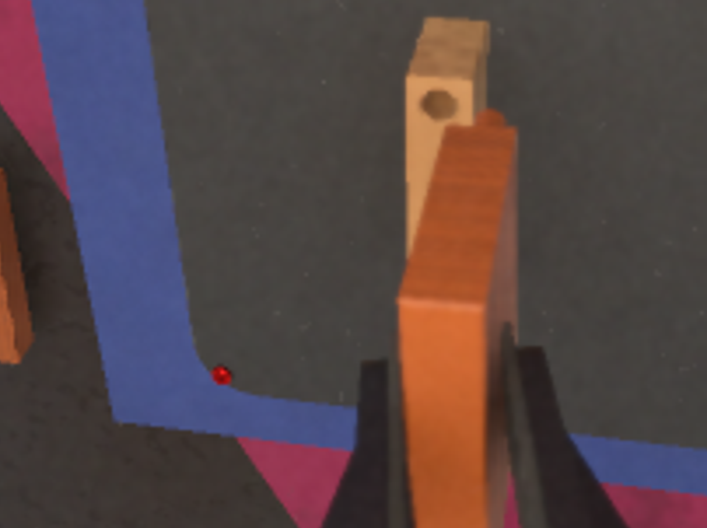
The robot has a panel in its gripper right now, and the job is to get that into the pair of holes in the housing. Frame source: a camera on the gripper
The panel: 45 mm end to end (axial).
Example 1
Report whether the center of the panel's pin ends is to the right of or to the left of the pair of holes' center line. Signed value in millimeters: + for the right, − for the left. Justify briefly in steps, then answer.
Leading end at [491, 245], pair of holes at [439, 226]
Gap along the axis ≈ 5.8 mm
Pushed straight in, it lands at [495, 221]
Its miss has a component of 54.3 px to the right
Scale that way ≈ 6.66 px/mm
Offset = 54.3 / 6.66 = 8.2 mm
Answer: 8.2

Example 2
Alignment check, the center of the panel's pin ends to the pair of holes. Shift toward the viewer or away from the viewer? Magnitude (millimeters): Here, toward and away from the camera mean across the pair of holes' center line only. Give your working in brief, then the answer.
Leading end at [491, 245], pair of holes at [439, 226]
Gap along the axis ≈ 5.8 mm
Pushed straight in, it lands at [495, 221]
Its miss has a component of 17.9 px toward the viewer
Scale that way ≈ 5.29 px/mm
Offset = 17.9 / 5.29 = 3.4 mm
Answer: away, 3.4 mm

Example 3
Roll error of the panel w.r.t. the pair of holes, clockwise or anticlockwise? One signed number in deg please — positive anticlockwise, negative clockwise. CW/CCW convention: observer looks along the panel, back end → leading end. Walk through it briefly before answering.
Across its leading end, its midline runs from [476, 244] to [506, 246]
Matched to the pair of holes, that would run from [476, 243] to [506, 246]
So it's rolled about 2° anticlockwise
Answer: 2

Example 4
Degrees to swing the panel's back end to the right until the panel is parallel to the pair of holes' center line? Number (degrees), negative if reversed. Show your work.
Leading end at [491, 245]
30 mm back along its center line: [464, 393]
If it were straight, that would be at [464, 393]
The difference has a component of 0.0 px to the right
At about 8.12 px/mm, that's 0.0 / 8.12 = 0.0 mm
Its back end leans asin(0.0 / 30) = 0° that way
Answer: 0

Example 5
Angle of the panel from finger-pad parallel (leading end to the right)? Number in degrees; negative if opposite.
12
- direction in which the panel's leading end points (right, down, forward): [0.17, -0.51, 0.84]
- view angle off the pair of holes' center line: 38°
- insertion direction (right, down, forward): [0.17, -0.51, 0.84]
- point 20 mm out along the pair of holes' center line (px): [417, 314]
